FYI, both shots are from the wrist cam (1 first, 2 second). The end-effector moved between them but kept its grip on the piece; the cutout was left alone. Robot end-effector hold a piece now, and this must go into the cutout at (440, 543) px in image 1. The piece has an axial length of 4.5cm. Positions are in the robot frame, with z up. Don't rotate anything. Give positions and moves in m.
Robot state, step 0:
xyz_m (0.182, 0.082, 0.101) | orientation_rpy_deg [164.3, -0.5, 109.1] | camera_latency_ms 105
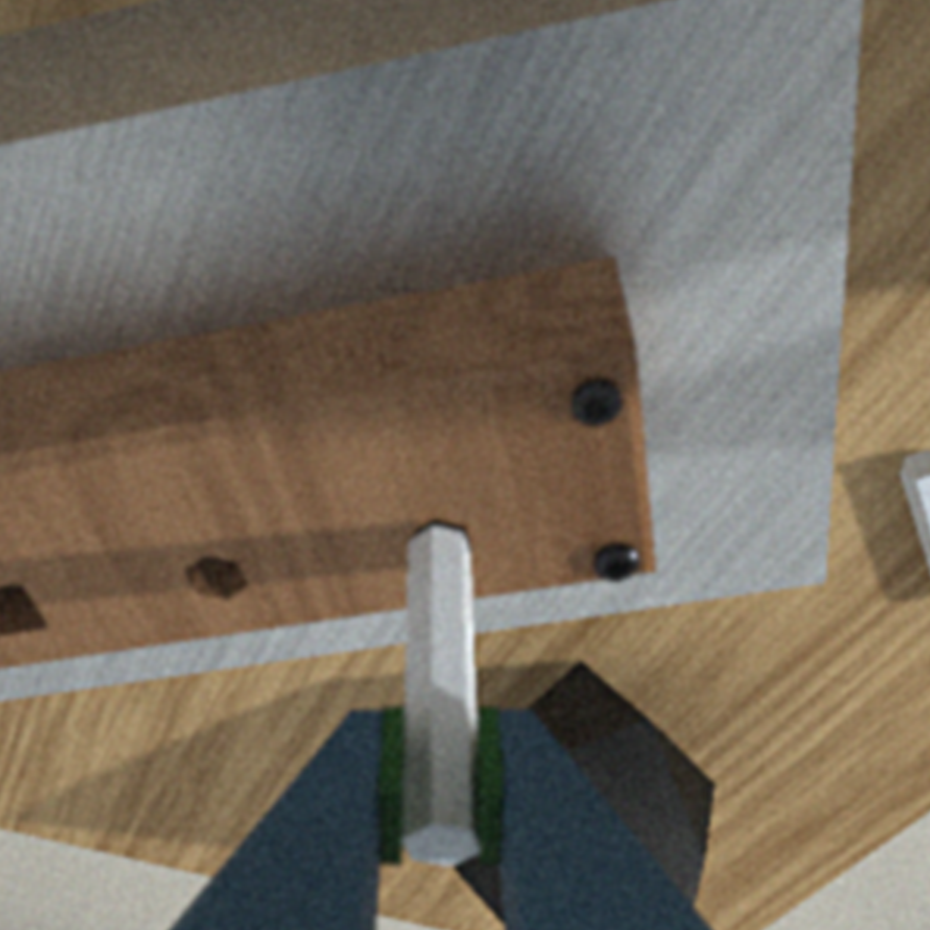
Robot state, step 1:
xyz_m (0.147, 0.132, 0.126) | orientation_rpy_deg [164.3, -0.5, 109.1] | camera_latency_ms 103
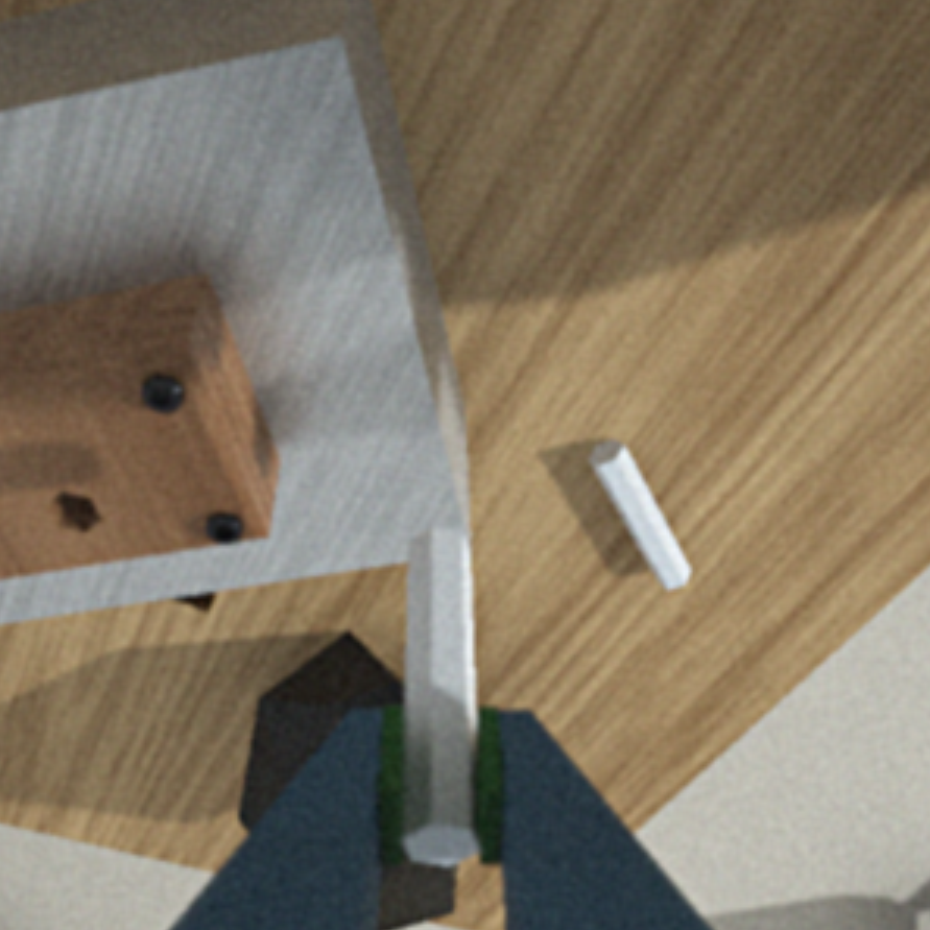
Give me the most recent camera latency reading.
103 ms

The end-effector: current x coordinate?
0.147 m

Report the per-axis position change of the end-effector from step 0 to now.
(-0.035, 0.050, 0.025)

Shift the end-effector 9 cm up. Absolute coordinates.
(0.147, 0.132, 0.216)
